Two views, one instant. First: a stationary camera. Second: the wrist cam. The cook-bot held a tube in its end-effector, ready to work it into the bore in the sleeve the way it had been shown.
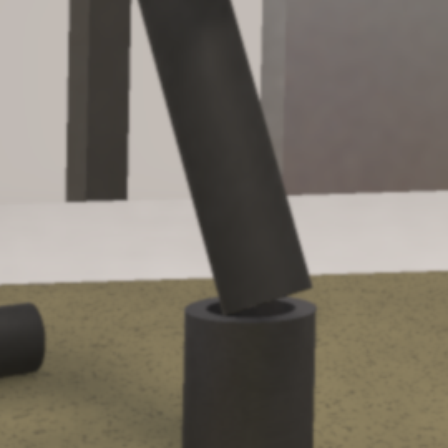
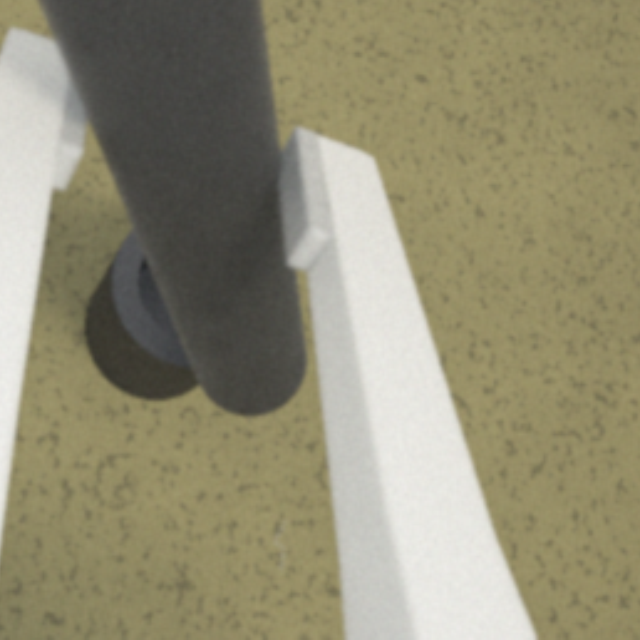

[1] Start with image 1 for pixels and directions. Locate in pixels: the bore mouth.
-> [251, 307]

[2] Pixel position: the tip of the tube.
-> [268, 301]

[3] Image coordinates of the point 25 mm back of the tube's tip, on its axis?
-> [230, 163]

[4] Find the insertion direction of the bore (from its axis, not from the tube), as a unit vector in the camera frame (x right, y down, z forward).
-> [-0.02, 1.00, 0.02]

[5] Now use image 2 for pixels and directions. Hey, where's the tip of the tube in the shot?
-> [250, 358]

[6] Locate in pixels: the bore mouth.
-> [192, 284]

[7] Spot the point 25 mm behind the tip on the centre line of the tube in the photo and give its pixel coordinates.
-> [233, 296]

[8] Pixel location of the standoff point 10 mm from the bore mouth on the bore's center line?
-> [208, 265]

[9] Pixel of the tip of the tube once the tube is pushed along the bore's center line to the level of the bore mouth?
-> [243, 364]

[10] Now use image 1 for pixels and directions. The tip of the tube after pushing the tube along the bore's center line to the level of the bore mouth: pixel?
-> [268, 323]

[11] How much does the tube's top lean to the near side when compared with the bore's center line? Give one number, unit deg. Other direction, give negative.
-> -12.8

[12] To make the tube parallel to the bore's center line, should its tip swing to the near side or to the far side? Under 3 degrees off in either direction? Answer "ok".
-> Far side

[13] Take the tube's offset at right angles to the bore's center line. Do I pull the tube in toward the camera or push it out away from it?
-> Push it out away from the camera, 13.0 mm.

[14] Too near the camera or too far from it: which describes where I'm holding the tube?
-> Too near the camera.

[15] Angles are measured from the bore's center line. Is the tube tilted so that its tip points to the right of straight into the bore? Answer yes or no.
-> yes

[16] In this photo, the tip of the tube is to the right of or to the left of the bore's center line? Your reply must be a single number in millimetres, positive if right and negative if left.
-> 3.1

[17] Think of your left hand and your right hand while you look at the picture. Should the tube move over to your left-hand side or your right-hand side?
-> It should move over to the left-hand side.
